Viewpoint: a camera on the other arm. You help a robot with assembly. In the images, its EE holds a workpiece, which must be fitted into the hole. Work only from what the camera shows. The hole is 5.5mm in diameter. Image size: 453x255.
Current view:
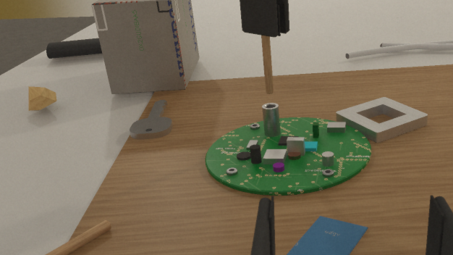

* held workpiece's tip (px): [269, 92]
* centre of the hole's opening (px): [270, 106]
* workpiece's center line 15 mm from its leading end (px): [267, 66]
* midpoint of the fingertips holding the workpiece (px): [265, 32]
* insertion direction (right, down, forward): [0.05, 0.89, 0.46]
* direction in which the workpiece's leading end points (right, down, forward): [0.04, 0.88, 0.47]
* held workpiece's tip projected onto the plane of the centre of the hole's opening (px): [270, 105]
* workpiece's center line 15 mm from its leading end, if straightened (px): [267, 66]
